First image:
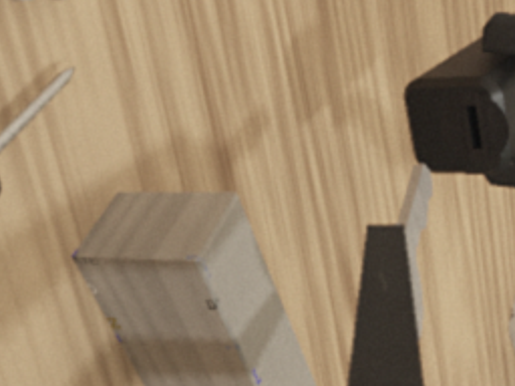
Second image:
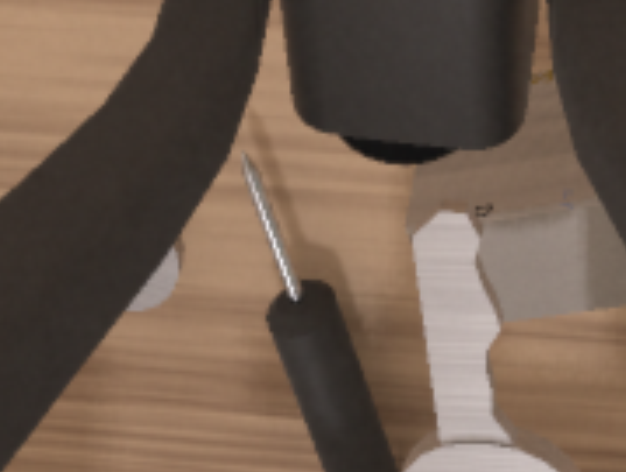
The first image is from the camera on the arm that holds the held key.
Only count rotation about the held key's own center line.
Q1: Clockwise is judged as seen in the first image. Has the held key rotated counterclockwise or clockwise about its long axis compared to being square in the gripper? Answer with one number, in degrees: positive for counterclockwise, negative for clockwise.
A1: 14
